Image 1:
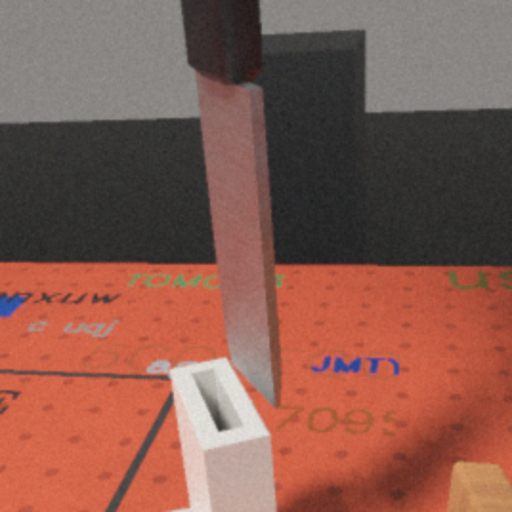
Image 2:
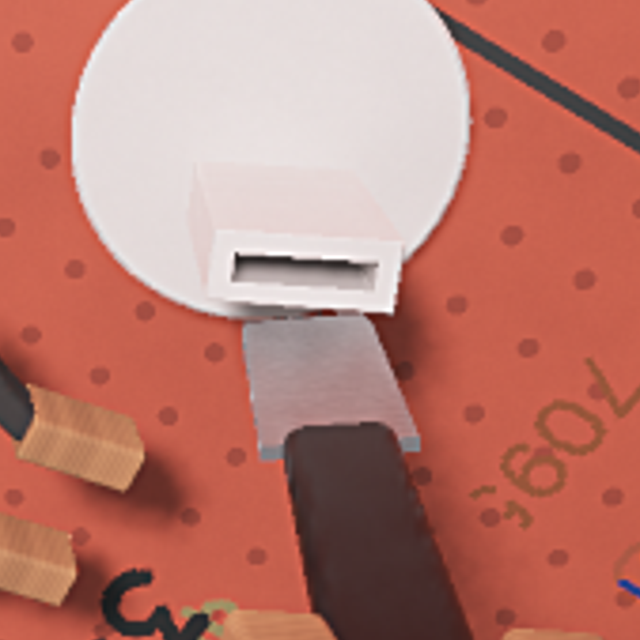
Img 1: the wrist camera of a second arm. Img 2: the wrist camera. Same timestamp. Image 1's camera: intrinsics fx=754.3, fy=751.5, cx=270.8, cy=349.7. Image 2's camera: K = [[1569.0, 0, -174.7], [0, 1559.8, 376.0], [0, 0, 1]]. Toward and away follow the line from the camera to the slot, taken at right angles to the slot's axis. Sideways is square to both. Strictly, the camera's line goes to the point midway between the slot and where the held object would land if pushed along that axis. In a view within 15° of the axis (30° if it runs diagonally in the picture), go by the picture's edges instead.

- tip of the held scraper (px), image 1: (255, 384)
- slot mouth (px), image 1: (216, 398)
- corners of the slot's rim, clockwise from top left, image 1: (190, 373), (214, 368), (244, 426), (218, 432)
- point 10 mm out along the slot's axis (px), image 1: (210, 353)
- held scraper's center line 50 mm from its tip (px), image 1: (231, 132)
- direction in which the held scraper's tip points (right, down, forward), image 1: [0.07, 0.85, 0.52]
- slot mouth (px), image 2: (304, 272)
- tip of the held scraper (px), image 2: (302, 320)
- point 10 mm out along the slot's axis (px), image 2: (312, 289)
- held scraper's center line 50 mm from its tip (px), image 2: (332, 426)
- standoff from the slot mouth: 1 mm
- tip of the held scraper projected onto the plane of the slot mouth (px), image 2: (302, 319)
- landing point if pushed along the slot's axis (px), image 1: (255, 387)
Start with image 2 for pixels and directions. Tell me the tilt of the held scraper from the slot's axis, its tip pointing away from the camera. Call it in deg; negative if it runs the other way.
2
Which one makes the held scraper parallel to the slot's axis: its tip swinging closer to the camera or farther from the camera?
closer
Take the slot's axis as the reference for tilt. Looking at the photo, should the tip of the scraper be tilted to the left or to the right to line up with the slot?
To the left.
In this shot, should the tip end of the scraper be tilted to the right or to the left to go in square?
It should be tilted to the left.
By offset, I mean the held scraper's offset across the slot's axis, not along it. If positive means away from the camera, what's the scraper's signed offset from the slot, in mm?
+8 mm
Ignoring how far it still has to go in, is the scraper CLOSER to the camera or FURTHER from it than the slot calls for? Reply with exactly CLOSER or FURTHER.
FURTHER
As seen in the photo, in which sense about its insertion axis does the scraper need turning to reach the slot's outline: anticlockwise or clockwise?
clockwise
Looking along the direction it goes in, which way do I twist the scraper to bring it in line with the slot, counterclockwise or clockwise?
Twist it 10° clockwise.
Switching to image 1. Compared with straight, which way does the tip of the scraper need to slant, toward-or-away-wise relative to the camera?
Toward the camera
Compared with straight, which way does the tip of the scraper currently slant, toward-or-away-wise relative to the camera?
Away from the camera
